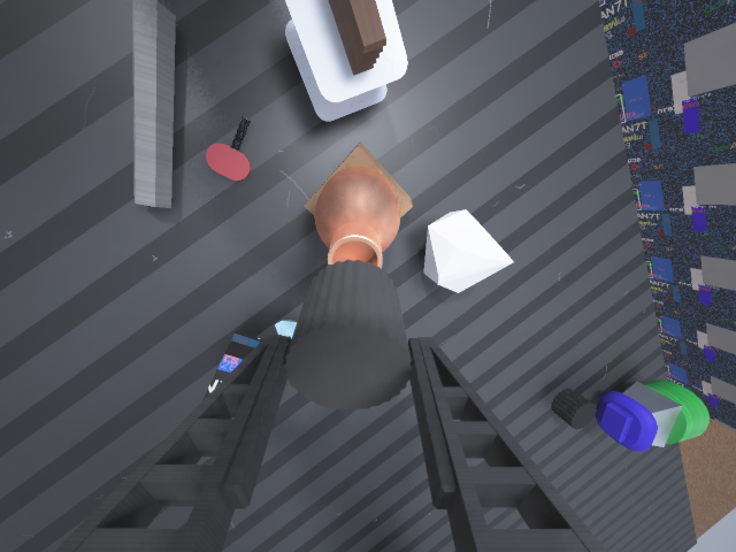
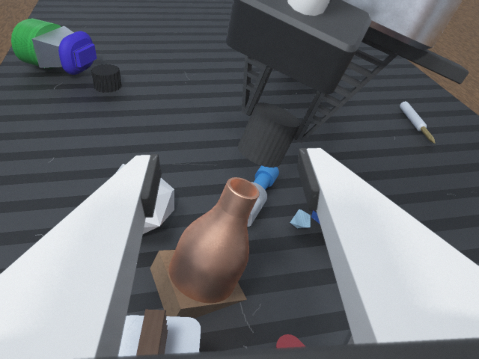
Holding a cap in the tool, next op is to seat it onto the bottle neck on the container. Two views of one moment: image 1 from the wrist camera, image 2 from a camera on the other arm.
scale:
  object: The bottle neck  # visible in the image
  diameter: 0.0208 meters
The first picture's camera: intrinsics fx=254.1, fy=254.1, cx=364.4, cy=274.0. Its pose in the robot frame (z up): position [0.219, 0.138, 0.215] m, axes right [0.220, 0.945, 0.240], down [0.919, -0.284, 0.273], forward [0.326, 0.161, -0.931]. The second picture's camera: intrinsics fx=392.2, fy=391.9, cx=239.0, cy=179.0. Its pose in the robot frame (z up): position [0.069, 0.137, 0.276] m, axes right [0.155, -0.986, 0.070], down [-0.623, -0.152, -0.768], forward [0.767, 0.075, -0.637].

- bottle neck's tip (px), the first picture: (355, 261)
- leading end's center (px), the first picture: (352, 299)
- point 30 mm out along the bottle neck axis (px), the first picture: (352, 312)
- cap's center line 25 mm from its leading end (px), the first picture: (348, 370)
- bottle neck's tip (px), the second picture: (243, 187)
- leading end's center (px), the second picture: (259, 154)
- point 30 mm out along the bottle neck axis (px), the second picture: (263, 145)
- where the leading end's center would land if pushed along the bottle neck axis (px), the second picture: (243, 187)
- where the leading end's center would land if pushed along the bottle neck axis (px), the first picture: (355, 261)
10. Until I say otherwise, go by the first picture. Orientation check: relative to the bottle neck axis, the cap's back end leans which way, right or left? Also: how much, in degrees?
0 deg
